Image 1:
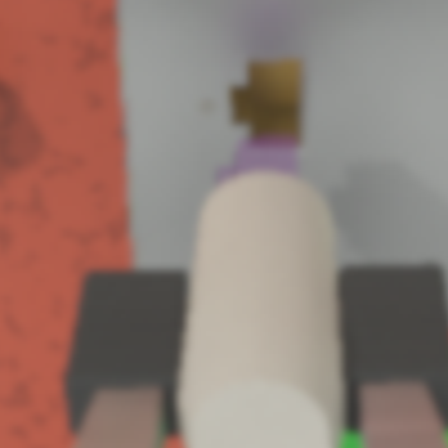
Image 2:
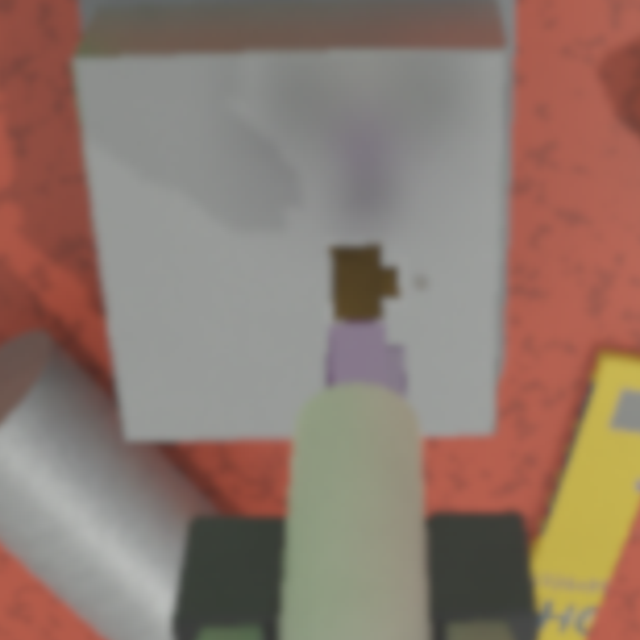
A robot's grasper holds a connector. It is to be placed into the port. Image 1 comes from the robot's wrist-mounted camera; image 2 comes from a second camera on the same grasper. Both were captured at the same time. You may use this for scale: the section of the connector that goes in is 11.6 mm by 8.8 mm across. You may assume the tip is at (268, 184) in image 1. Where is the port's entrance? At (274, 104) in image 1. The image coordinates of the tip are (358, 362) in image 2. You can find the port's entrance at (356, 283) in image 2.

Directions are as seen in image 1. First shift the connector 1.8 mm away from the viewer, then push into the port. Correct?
No. That move goes the wrong way. Shift the connector 1.8 mm toward the viewer. Then push it straight in.
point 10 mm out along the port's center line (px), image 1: (273, 135)
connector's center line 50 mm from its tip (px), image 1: (261, 429)
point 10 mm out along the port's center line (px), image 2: (355, 326)
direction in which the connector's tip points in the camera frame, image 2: [-0.04, -0.57, 0.82]
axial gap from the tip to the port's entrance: 20.3 mm
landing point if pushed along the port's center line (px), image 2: (360, 271)
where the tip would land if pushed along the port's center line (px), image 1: (270, 117)
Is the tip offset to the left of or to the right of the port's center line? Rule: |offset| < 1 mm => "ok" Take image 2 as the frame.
ok
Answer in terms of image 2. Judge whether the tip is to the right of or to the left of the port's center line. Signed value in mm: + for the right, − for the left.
0.4
